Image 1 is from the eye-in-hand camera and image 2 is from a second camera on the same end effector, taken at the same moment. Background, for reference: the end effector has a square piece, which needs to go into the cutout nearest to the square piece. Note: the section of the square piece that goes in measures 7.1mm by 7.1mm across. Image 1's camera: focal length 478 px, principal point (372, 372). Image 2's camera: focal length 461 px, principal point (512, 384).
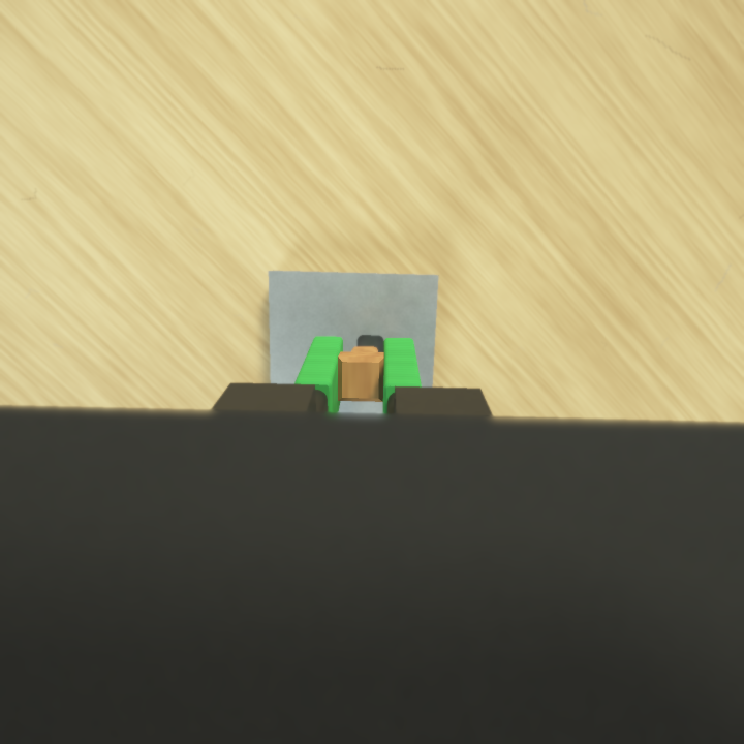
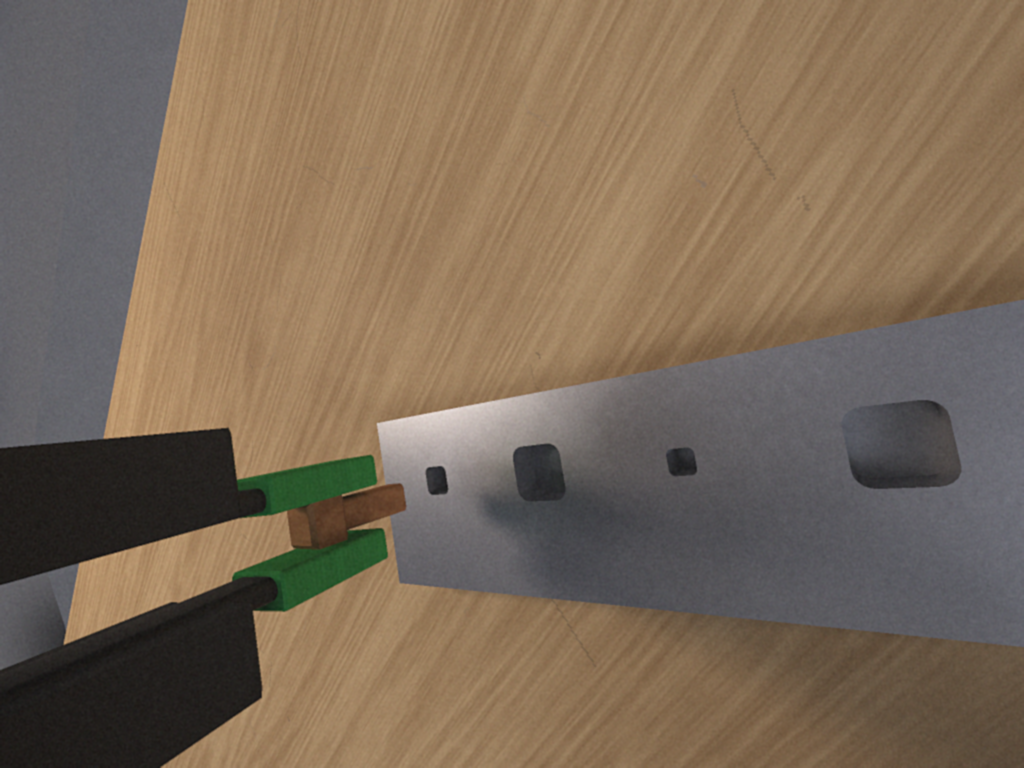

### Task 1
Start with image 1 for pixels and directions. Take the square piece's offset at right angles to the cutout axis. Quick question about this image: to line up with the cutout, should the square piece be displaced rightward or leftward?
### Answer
It should be displaced rightward.
